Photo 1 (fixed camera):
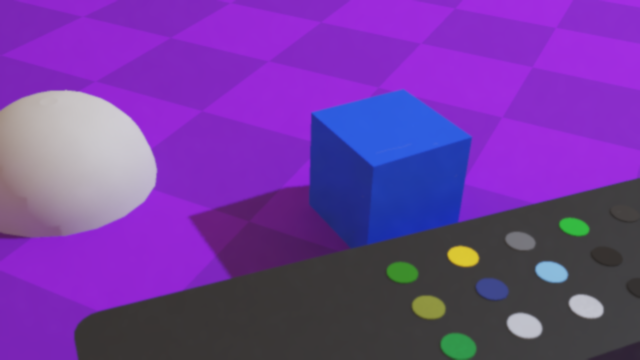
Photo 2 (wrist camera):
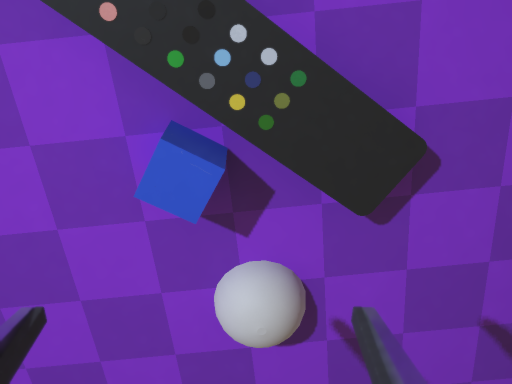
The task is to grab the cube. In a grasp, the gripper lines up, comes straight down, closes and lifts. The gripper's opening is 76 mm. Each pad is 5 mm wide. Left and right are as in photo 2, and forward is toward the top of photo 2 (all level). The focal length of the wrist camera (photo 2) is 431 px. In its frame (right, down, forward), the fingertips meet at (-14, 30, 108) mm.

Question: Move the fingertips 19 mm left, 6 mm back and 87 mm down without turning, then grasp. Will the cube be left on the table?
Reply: Yes.

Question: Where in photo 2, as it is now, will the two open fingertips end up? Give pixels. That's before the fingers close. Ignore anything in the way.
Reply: (87, 191) and (262, 193)

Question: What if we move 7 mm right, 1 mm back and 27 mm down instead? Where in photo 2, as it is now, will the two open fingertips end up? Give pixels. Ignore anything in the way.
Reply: (107, 256) and (353, 257)

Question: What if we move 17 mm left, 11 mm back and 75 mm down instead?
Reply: (86, 214) and (269, 215)
